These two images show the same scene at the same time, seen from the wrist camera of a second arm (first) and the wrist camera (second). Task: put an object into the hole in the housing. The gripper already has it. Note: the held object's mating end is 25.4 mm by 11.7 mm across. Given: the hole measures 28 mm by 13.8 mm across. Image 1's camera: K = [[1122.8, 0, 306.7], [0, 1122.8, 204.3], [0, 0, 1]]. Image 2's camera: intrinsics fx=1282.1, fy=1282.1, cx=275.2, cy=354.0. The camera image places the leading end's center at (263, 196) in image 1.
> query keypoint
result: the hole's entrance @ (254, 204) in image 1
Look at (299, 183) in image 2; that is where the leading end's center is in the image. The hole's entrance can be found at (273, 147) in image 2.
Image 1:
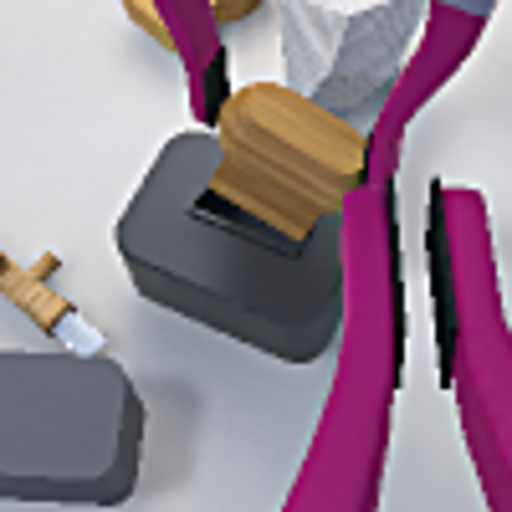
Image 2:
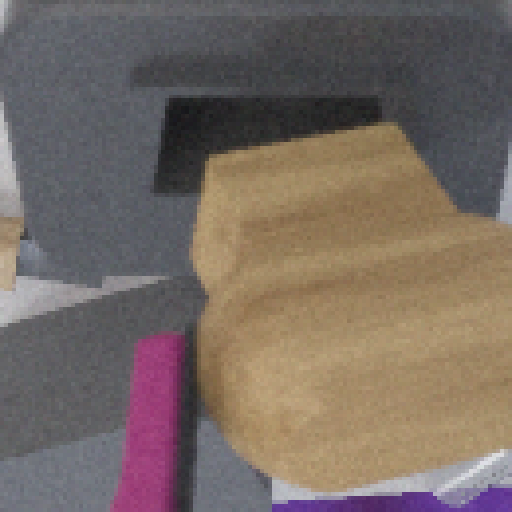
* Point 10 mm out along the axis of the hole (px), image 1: (251, 185)
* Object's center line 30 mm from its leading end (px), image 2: (407, 367)
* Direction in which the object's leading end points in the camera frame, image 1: [-0.29, 0.38, 0.88]
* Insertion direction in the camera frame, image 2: [0.00, -0.75, 0.66]
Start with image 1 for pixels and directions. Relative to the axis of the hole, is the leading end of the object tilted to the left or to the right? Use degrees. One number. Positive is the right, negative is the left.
-18
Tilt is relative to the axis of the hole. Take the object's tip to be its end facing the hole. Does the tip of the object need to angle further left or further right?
Further right
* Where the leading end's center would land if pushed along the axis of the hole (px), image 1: (265, 207)
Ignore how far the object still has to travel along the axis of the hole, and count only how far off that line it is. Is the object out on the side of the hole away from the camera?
No
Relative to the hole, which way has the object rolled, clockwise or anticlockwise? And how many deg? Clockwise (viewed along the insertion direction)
Clockwise, 1°
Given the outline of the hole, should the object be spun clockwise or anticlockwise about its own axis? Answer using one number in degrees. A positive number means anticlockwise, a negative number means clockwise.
1
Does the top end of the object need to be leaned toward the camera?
No
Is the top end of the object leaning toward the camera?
Yes
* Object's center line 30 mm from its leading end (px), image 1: (299, 142)
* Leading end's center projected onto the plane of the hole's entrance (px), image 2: (298, 146)
